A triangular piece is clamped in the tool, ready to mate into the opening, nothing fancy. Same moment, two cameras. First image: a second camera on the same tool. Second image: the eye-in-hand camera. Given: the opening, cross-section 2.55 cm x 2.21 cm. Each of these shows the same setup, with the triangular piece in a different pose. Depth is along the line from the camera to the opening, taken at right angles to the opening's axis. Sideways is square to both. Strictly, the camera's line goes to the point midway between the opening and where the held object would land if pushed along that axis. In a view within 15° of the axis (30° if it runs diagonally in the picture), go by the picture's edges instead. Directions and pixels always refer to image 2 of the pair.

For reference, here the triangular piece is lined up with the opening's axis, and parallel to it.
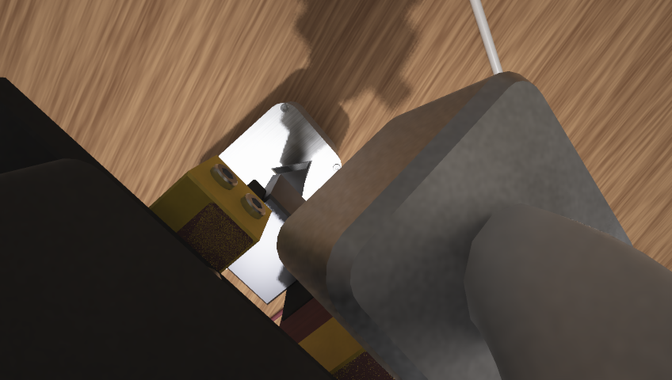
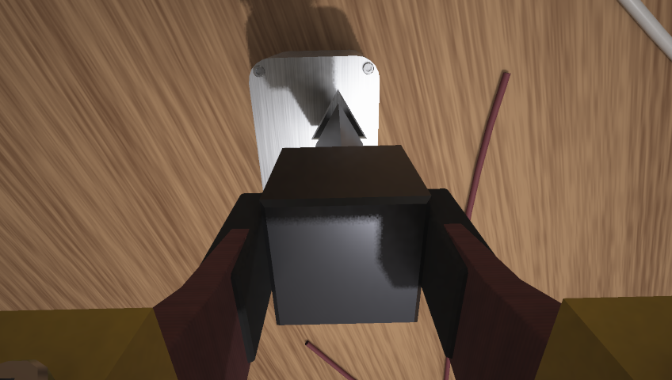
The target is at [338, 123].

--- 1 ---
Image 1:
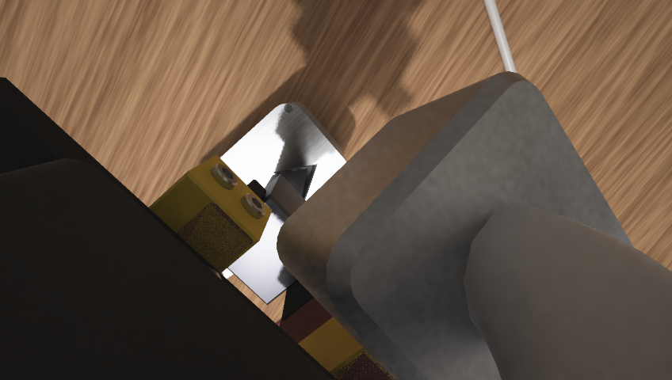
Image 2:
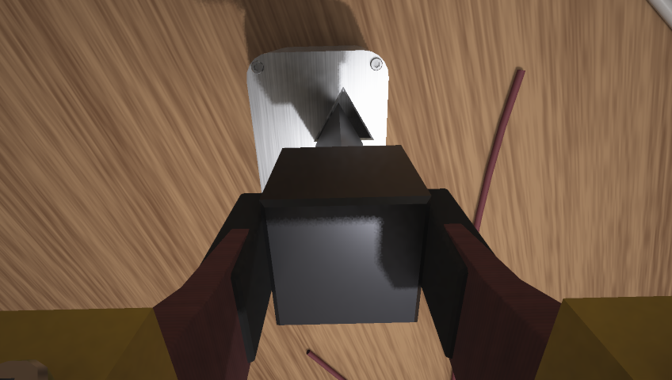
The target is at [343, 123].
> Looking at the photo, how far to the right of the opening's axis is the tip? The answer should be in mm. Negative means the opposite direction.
-2.2
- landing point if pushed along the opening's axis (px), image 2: [339, 129]

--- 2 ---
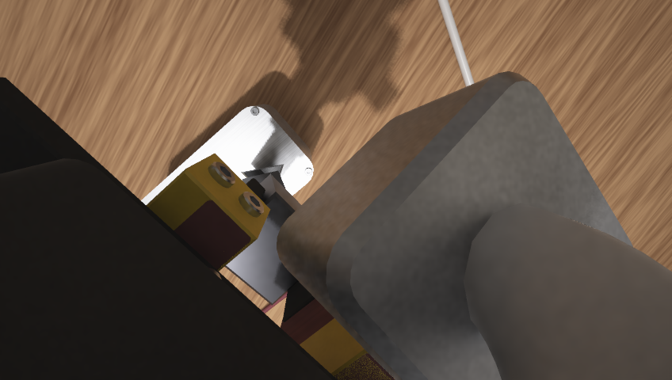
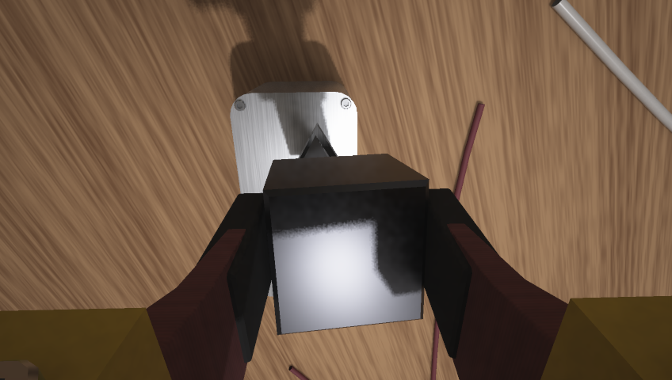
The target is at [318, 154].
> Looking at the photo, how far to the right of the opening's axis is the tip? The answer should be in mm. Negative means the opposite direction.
-0.5
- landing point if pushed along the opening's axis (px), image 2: [317, 153]

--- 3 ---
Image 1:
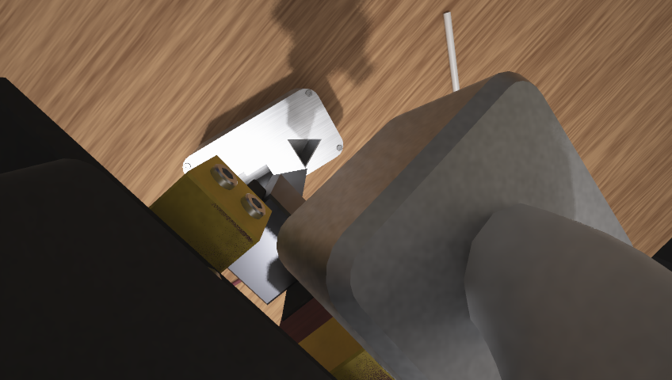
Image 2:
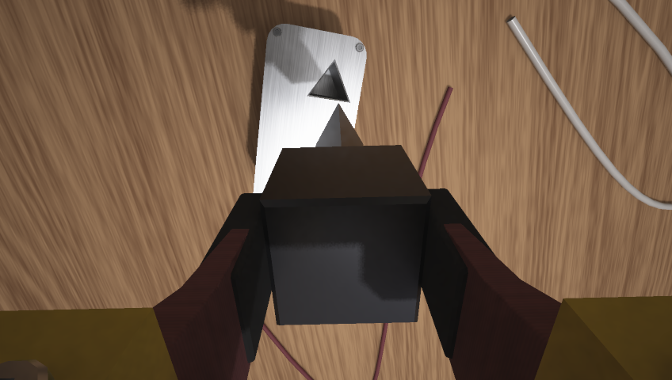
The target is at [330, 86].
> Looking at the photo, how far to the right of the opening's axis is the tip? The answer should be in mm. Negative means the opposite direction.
-4.4
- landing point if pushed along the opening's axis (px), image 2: [324, 115]

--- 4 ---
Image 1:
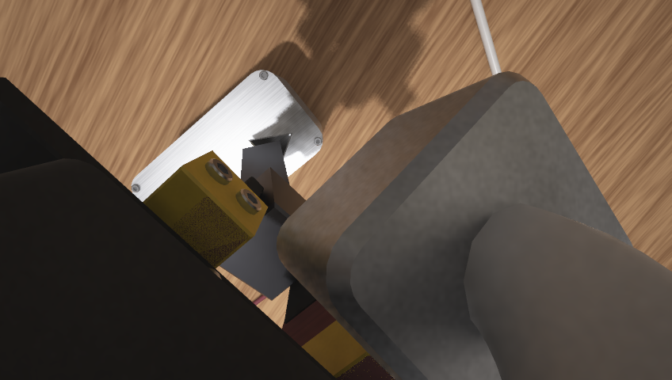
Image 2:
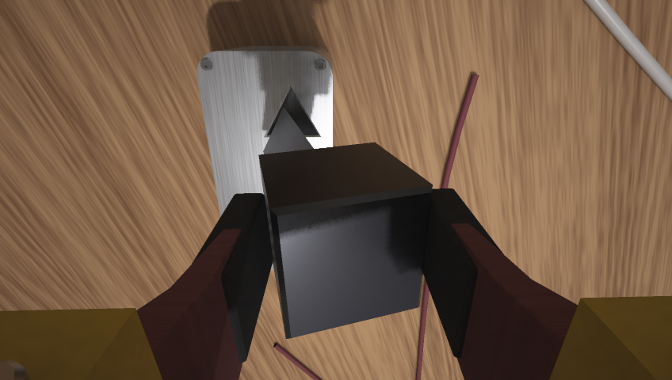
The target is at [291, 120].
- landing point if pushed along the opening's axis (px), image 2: [289, 128]
